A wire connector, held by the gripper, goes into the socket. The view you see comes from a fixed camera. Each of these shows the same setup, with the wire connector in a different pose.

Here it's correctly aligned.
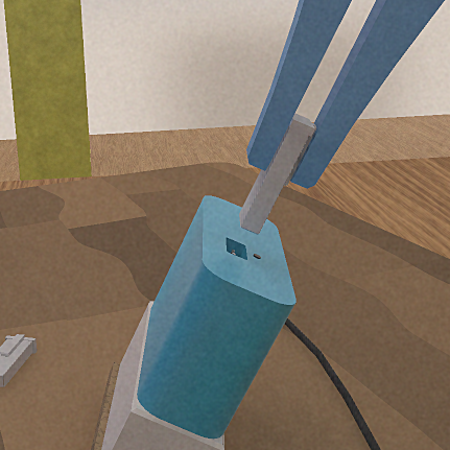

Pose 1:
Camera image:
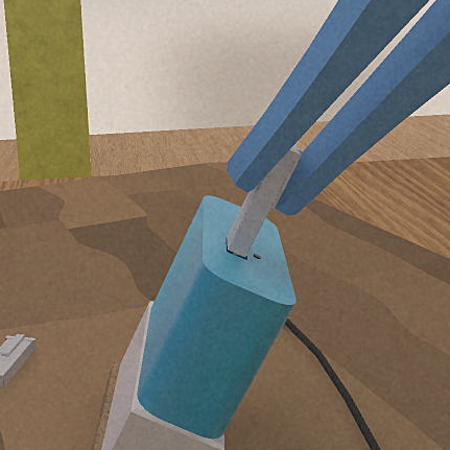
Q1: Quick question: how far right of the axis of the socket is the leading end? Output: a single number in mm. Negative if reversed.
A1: -0.3
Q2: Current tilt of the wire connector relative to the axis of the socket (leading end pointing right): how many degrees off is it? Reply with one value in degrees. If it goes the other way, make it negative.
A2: 0
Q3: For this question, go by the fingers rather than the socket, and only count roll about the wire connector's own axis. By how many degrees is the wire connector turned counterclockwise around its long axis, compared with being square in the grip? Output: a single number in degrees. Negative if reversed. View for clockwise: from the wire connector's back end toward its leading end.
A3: -26
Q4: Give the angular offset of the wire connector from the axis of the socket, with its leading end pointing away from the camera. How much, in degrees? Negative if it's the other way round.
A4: 0
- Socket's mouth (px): [236, 248]
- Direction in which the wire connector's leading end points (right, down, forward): [-0.36, 0.86, 0.36]
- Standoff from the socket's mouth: 0.2 mm
